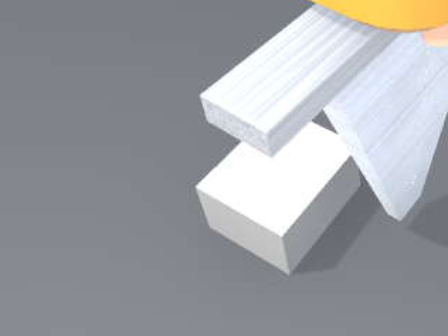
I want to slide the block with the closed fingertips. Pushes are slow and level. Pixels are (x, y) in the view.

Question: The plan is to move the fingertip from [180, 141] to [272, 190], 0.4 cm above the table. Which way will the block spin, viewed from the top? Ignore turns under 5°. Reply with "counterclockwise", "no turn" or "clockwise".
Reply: no turn
